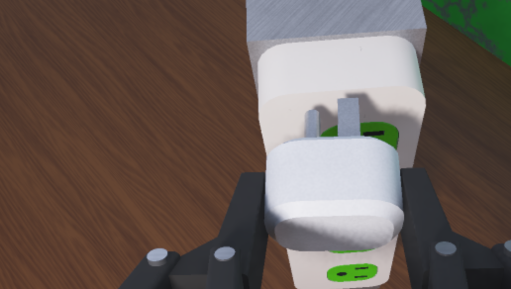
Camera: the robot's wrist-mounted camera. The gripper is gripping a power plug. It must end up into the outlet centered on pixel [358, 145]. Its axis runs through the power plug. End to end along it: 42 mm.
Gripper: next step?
Swing the power plug's tail end 3 degrees right, pivoting on its tip. Shift the power plug 0.79 cm right and 2.70 cm away from the camera. Then slide it straight in.
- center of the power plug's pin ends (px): (331, 112)
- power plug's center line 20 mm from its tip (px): (332, 166)
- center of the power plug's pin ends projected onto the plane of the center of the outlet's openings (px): (329, 99)
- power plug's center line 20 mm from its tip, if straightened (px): (336, 166)
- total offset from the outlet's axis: 2.81 cm
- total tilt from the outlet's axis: 3 degrees
